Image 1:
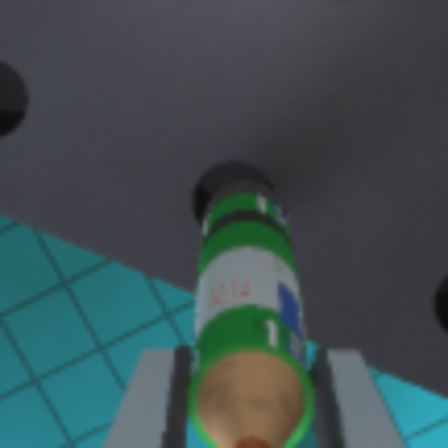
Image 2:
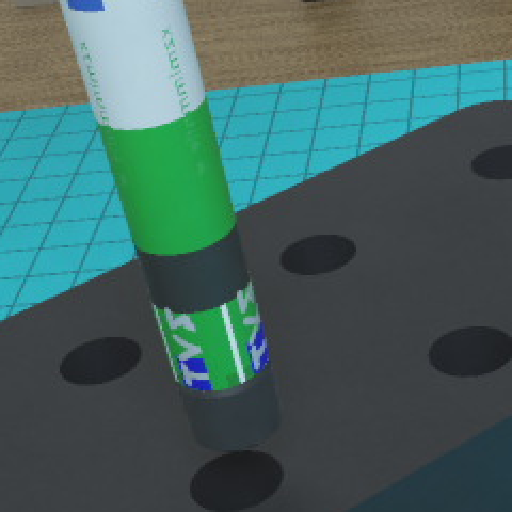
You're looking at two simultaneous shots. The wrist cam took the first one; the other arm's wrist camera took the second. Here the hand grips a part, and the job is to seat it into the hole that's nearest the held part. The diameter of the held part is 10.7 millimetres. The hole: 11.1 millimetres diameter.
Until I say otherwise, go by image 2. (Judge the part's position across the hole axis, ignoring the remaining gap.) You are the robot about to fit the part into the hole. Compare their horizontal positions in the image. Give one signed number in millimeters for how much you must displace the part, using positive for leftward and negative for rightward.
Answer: +1.8 mm

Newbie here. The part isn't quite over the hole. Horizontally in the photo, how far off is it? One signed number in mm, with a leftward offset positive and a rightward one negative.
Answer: -1.8 mm
